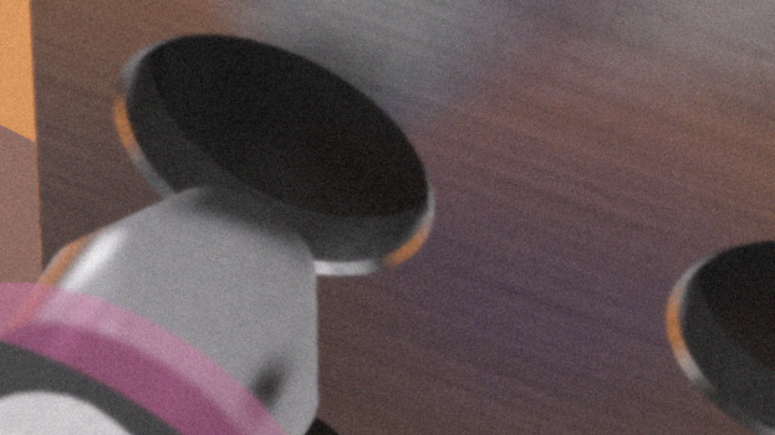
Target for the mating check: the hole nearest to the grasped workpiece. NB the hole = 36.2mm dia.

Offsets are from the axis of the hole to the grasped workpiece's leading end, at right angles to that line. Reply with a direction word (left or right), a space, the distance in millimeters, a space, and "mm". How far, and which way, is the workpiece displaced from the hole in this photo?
right 1.6 mm
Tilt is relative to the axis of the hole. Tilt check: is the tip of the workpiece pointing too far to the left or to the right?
right
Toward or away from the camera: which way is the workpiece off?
Toward the camera
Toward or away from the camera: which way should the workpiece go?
Away from the camera
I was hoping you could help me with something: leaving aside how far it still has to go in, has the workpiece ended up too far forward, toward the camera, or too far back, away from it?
forward
